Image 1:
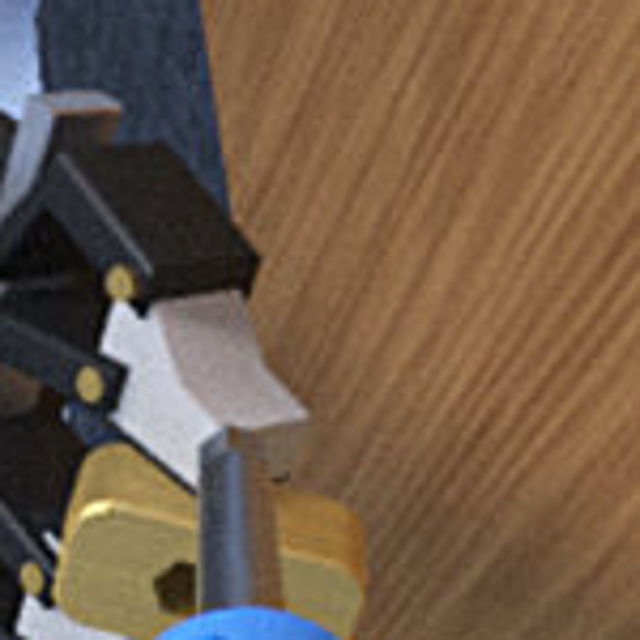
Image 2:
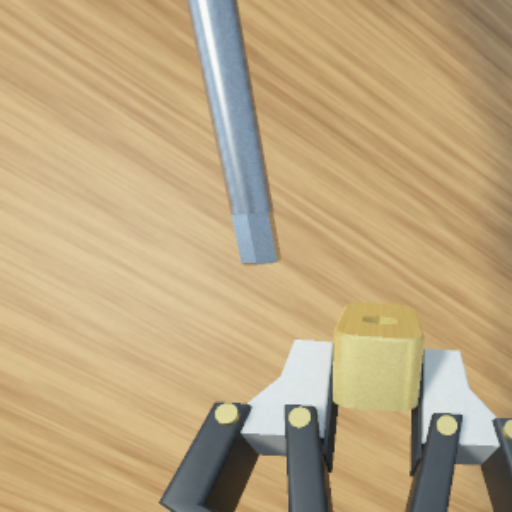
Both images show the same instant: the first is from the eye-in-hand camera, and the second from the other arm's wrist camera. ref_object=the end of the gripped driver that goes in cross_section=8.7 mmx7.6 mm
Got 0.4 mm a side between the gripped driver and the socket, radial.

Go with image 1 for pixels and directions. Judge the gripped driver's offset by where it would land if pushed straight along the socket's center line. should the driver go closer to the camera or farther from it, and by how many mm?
farther from the camera, 26 mm
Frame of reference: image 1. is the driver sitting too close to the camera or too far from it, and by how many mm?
too close to the camera, 26 mm
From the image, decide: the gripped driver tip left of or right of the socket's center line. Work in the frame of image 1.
Right
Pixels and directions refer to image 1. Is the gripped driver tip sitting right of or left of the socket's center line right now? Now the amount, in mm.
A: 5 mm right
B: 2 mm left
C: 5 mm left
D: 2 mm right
A
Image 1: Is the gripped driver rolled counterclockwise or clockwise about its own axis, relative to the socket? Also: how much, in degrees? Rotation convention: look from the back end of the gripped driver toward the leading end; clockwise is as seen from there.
0°
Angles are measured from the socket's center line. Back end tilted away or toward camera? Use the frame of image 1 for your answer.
toward
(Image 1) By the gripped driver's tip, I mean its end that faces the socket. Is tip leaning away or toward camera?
away
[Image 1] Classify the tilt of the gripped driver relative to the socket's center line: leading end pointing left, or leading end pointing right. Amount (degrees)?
2° left
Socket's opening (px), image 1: x=187, y=590
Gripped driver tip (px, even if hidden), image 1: x=233, y=455
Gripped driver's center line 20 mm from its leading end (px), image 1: x=236, y=521
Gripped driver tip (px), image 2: x=262, y=263
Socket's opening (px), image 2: x=379, y=320
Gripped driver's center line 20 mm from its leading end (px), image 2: x=242, y=159
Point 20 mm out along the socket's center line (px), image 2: x=385, y=230
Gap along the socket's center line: 11 mm
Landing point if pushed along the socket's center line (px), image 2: x=264, y=313
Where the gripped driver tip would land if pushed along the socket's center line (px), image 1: x=235, y=412
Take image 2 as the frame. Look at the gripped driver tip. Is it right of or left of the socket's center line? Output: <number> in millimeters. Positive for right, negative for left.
-26
